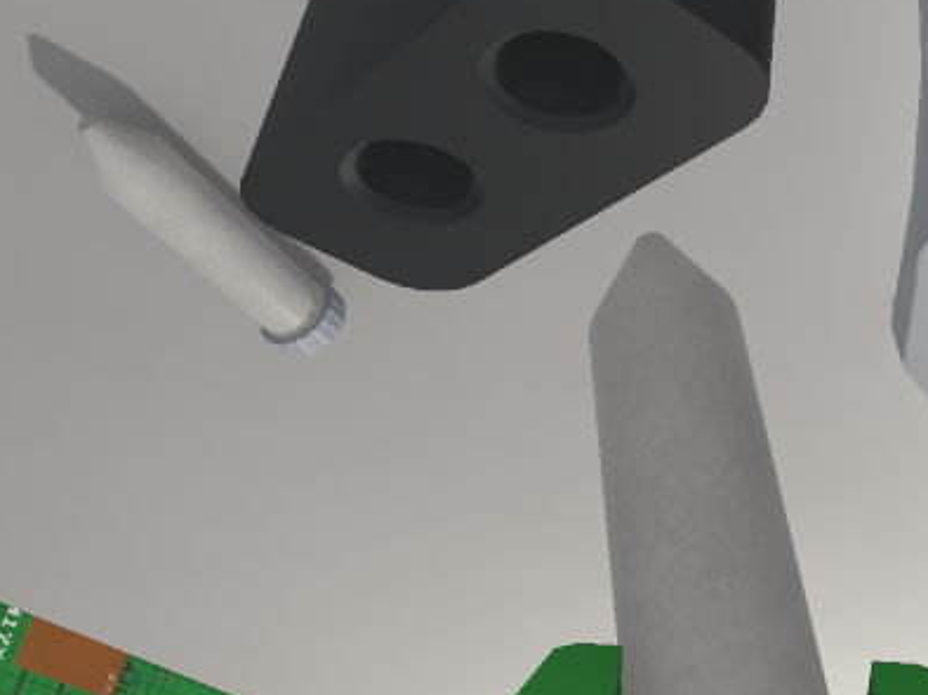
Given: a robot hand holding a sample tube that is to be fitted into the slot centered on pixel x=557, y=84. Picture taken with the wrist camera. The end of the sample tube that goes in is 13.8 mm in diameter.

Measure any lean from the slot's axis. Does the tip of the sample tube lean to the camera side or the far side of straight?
It leans to the far side, by 20.8°.
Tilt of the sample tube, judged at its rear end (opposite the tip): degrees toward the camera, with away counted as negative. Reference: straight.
20.8°
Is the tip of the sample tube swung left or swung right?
It's swung left.
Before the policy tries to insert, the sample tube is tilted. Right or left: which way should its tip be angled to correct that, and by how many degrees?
Right, 9.5 degrees
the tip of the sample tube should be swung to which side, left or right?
right
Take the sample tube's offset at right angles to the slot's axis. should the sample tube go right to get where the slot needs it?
no
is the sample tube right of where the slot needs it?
yes
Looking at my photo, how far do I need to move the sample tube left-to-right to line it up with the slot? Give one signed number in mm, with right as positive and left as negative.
-12.2 mm
